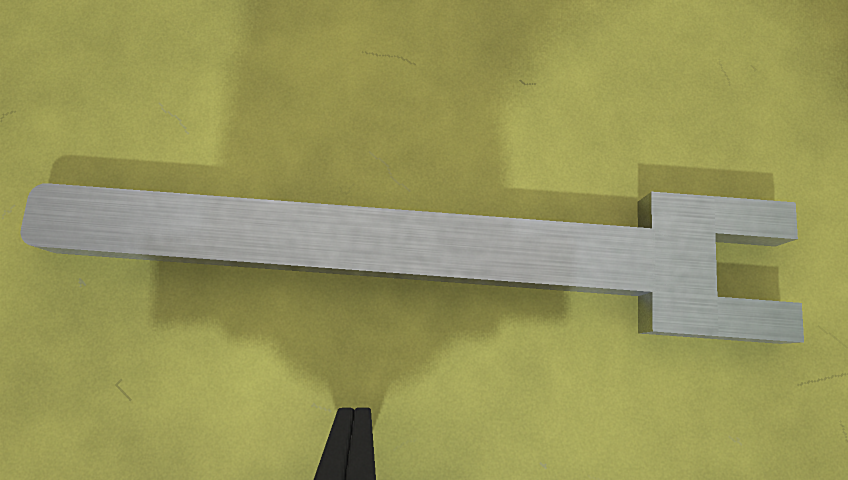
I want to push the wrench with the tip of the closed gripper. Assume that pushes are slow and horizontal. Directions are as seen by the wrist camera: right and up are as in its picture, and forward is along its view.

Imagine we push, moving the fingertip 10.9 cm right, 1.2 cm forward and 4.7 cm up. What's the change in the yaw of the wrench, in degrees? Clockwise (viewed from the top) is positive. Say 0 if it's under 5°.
-10
